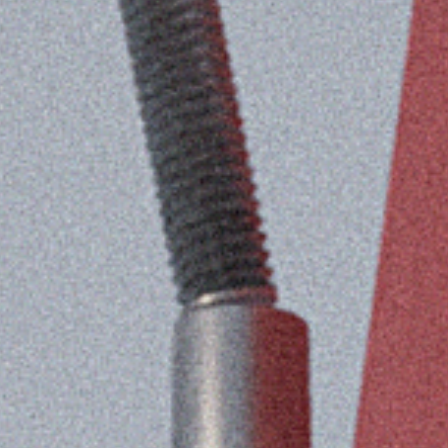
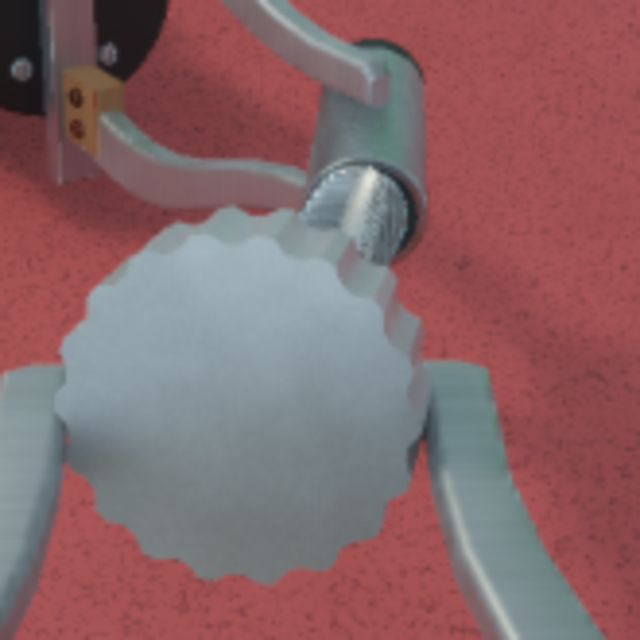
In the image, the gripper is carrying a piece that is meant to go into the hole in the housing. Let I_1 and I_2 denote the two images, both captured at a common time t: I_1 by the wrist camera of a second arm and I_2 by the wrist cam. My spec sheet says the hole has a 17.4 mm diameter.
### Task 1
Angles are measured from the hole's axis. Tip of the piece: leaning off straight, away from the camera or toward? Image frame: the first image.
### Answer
Away

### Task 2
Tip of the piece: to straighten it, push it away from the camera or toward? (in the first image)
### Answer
Toward

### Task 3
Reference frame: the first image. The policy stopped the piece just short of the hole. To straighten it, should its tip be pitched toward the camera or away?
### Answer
Its tip should be pitched toward the camera.

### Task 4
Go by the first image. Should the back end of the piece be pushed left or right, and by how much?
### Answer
Right, 10.8°

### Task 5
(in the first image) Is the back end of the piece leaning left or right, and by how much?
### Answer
Left, 10.8°

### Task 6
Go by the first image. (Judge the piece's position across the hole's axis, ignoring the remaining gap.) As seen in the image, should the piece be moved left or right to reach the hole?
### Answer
Right
